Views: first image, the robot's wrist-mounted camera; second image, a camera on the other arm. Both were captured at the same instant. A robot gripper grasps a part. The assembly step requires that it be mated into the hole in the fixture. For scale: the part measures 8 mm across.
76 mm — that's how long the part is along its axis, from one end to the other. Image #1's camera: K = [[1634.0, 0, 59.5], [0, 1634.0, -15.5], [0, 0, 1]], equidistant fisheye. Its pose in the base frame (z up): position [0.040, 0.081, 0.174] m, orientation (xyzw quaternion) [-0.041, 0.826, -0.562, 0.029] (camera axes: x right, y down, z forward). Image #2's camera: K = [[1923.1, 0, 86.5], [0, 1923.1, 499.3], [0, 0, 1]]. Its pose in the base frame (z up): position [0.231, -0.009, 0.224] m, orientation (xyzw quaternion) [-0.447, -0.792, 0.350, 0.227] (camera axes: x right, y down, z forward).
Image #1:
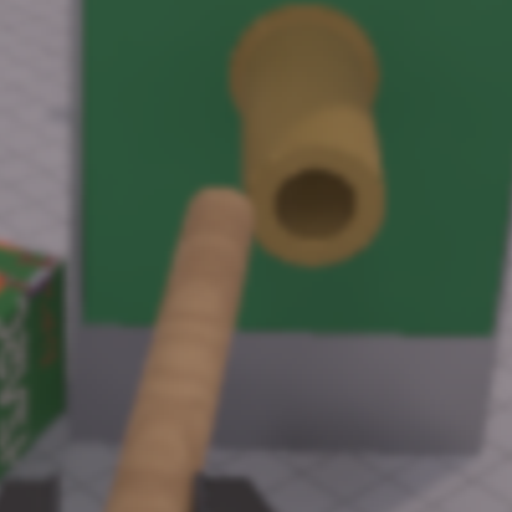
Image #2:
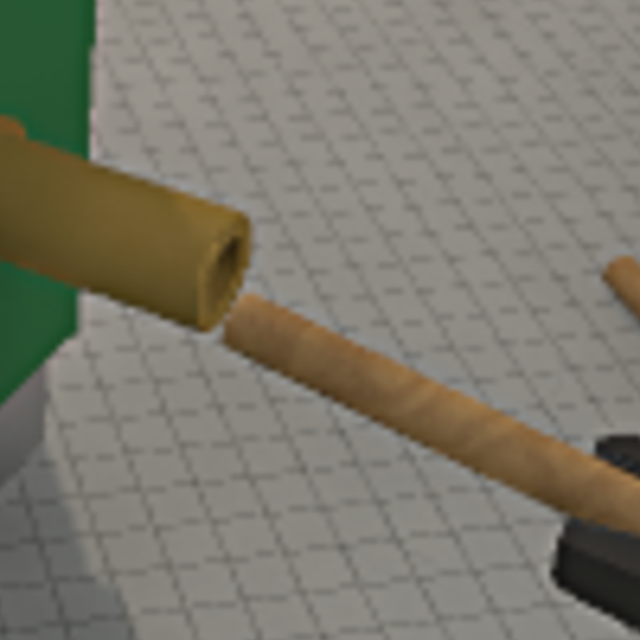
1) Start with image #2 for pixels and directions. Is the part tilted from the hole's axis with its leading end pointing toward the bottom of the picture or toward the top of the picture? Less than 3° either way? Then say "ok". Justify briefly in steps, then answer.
Leading end at (238, 319)
50 mm back along its center line: (582, 488)
If it were straight, that would be at (603, 451)
The difference has a component of 41.5 px toward the bottom of the picture
At about 8.25 px/mm, that's 41.5 / 8.25 = 5.0 mm
Its back end leans asin(5.0 / 50) = 6° that way, so its leading end points toward the top of the picture
So: Up
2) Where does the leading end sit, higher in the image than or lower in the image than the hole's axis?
Lower
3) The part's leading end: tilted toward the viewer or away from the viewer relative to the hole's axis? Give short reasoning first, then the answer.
If it were straight, the part would be seen about 72° from end-on
It's seen about 68° from end-on
Its back end leans 72 - 68 = 4° toward the viewer, so its leading end points away from the viewer
So: Away
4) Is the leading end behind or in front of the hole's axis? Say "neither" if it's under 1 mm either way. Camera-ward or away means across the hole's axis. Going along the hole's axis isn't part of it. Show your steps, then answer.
Image #2: leading end at (238, 319), hole at (225, 274)
Image #1: leading end at (221, 217), hole at (314, 206)
Let g be the gap along the axis, d the offset away from image #2's camera, and s the offset downward in image #2
s ≈ 5.1 mm
In image #2 it looks 3.5 mm out along the axis: 0.94 g + 0.33 d = 3.5
In image #1 it looks -11.2 mm across the axis (right is positive): 0.71 d - 0.7 s = -11.2
Solving: g = 7.5 mm, d = -10.7 mm
So: In front
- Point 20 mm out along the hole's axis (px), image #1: (321, 292)
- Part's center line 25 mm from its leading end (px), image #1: (192, 339)
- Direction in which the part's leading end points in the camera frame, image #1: [0.21, -0.40, 0.89]
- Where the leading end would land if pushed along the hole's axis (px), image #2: (188, 301)
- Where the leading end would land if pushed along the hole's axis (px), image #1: (222, 187)
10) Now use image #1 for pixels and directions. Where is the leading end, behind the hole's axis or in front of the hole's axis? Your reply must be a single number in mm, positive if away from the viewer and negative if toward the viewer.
-3.2
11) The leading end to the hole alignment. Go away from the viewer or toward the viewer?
Away
